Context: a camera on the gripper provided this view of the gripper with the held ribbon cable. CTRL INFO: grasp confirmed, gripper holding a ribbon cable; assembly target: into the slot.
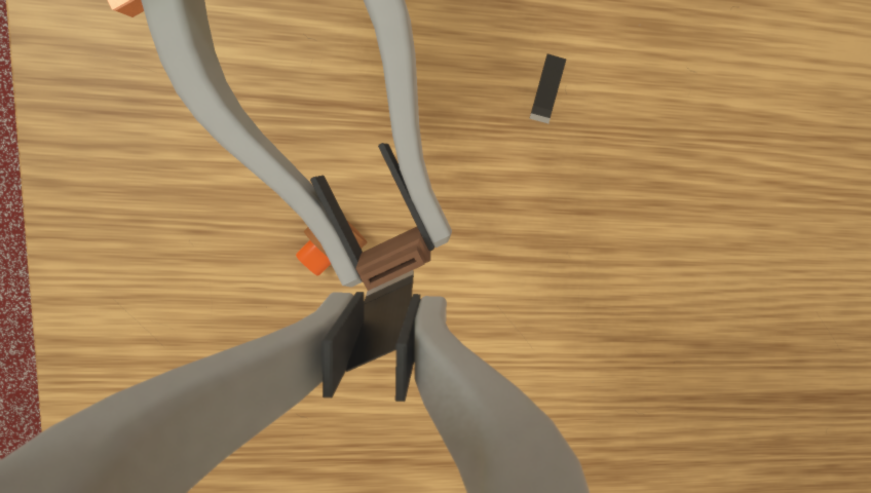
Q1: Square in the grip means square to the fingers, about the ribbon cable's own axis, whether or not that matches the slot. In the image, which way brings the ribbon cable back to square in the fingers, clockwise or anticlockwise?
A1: clockwise

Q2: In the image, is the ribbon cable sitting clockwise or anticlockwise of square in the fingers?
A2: anticlockwise
